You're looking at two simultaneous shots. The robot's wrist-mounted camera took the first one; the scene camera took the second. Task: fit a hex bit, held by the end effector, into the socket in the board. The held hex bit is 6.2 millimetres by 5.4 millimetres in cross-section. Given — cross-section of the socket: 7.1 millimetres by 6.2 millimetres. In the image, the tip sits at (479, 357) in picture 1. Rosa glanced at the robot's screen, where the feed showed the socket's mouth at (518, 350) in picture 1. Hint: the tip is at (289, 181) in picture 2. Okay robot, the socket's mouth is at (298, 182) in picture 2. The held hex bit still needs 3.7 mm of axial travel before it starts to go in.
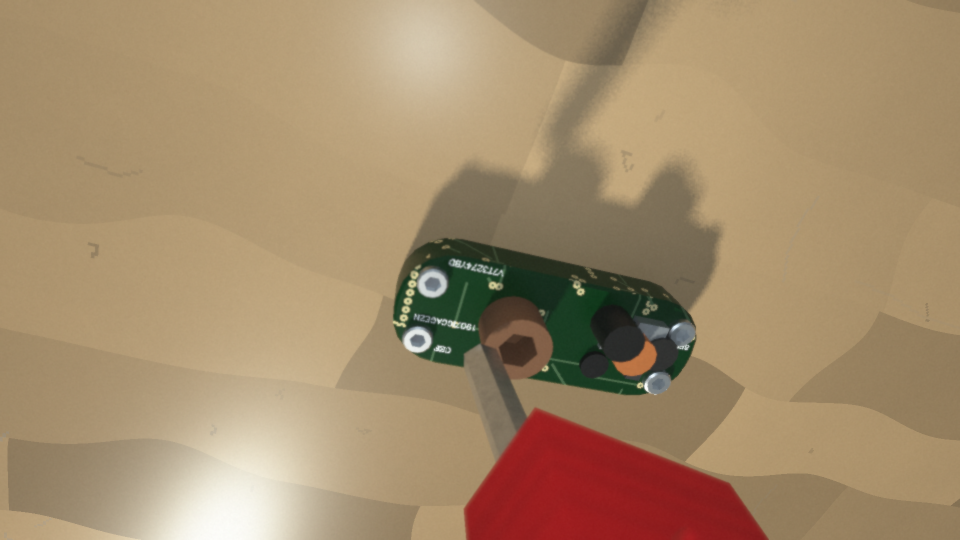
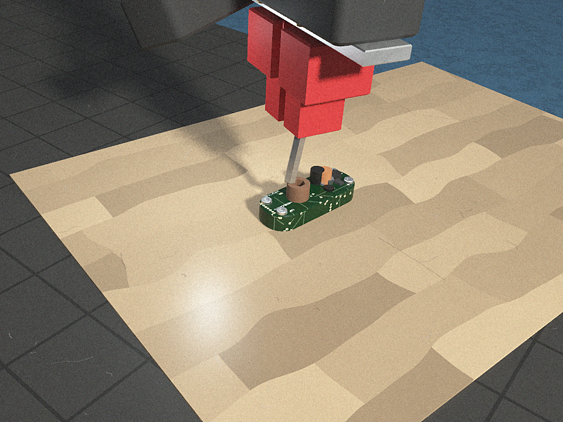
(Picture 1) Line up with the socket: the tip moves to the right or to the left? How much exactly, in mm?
6.5 mm right
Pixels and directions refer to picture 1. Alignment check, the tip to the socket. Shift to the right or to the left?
right
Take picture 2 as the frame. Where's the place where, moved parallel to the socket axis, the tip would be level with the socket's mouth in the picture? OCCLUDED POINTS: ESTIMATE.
(288, 187)
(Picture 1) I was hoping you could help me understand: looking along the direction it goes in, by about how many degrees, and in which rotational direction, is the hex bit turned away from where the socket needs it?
13.2° clockwise
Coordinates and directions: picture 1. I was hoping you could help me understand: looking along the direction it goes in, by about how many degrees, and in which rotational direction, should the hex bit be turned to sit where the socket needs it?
13.2° counterclockwise
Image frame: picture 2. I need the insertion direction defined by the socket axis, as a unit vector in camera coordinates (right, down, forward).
[-0.06, 0.82, 0.57]
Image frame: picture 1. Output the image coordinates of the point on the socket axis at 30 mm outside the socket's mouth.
(562, 494)
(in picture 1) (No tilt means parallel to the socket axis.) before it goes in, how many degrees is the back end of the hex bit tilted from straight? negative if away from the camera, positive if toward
-6.1°
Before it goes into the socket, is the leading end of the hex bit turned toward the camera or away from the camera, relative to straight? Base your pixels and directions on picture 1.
toward
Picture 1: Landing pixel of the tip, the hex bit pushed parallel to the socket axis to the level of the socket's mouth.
(477, 345)
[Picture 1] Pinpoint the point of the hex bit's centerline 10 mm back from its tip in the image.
(496, 400)
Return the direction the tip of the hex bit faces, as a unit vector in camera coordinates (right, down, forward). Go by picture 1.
[-0.24, -0.46, 0.85]
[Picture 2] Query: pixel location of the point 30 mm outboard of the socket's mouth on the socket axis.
(303, 130)
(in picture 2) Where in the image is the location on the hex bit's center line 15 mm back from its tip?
(295, 154)
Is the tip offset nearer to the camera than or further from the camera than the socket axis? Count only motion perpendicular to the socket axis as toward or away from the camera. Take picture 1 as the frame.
nearer
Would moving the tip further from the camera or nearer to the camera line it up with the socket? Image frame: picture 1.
further
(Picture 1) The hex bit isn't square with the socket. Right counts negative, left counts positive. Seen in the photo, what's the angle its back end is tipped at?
-7.1°
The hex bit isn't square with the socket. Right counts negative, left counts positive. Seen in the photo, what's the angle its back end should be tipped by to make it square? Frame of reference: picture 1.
7.1°
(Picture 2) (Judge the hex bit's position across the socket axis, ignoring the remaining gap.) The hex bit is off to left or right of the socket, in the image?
Left
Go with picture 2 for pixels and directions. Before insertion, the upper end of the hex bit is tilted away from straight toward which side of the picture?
Right
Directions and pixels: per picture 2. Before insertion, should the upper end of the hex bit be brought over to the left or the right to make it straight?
left
